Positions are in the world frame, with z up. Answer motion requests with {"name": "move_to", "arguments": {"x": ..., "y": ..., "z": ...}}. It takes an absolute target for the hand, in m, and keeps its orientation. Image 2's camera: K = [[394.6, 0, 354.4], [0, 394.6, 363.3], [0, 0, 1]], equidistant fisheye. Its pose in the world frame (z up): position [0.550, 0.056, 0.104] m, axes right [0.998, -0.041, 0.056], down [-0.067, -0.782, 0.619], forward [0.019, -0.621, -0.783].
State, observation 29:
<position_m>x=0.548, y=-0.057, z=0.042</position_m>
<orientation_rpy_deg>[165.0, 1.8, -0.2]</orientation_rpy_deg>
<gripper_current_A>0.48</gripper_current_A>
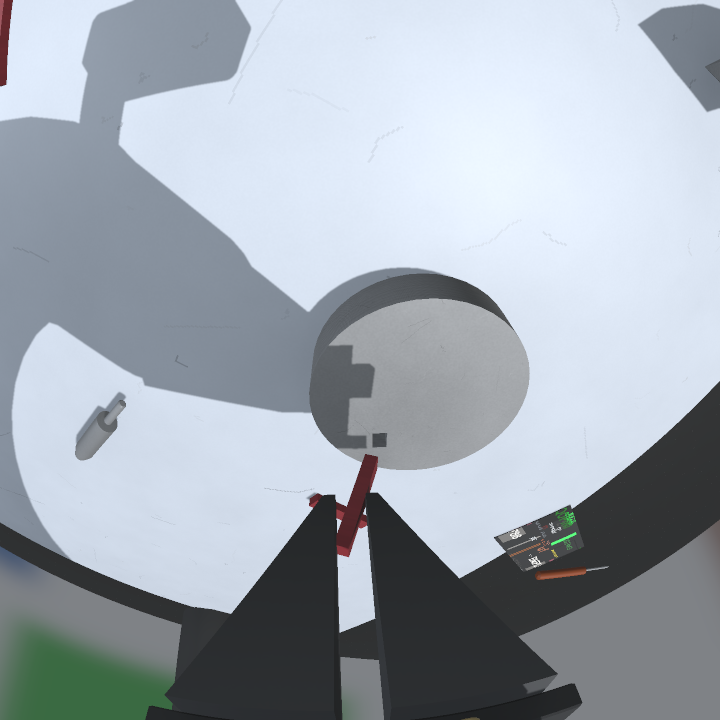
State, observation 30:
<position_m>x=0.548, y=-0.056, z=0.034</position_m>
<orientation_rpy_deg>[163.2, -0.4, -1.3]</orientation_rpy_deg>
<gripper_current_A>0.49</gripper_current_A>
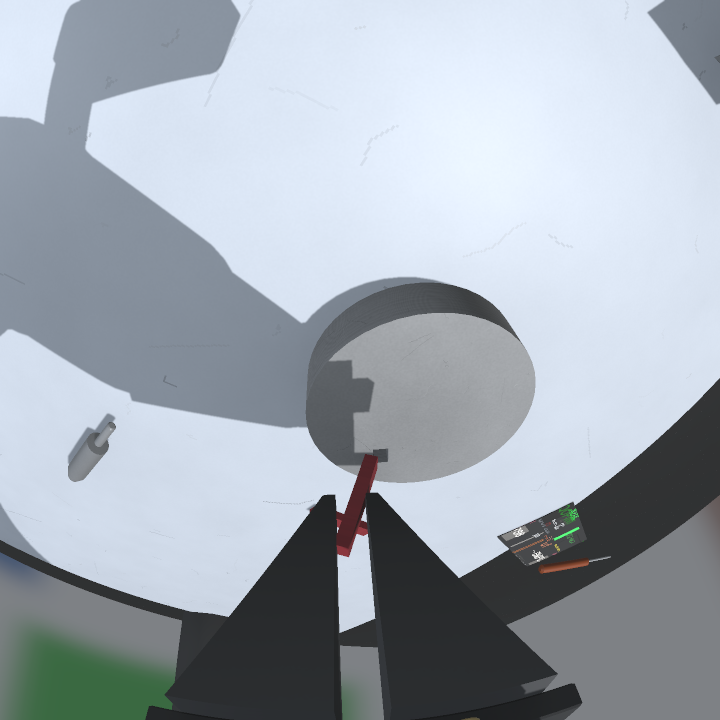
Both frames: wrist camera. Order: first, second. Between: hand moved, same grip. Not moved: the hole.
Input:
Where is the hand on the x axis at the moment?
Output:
0.548

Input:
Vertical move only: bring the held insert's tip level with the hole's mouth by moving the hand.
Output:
{"name": "move_to", "arguments": {"x": 0.548, "y": -0.056, "z": 0.033}}

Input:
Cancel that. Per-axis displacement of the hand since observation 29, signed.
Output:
x=0.000, y=0.001, z=-0.008
